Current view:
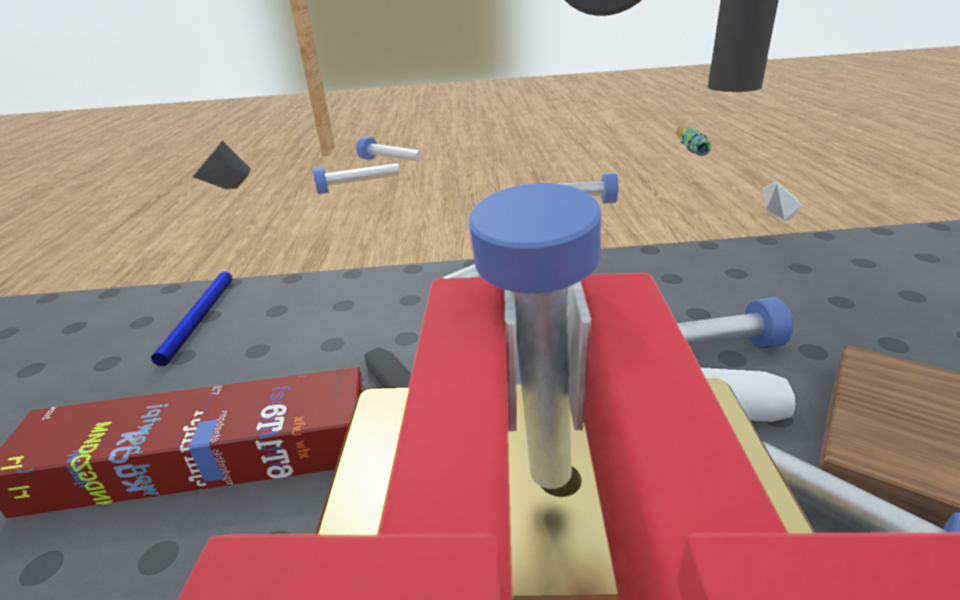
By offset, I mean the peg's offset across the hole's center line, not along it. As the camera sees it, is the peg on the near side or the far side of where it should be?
the near side

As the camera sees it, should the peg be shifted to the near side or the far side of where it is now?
the far side

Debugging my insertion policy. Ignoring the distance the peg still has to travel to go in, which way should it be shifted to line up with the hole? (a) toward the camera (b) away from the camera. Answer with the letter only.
b

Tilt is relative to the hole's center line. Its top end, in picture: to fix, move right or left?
right

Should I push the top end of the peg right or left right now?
Right

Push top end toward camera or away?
away

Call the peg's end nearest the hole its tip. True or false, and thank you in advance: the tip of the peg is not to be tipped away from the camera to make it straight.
True

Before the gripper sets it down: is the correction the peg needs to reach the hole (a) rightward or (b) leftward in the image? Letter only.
a

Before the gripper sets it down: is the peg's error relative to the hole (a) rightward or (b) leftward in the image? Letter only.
b
